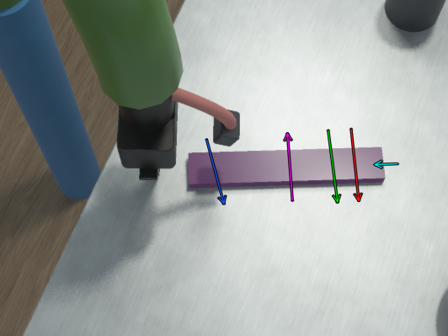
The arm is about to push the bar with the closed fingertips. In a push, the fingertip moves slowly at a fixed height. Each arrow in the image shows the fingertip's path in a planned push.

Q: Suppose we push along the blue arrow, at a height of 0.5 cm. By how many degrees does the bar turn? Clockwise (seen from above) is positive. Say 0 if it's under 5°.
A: -28
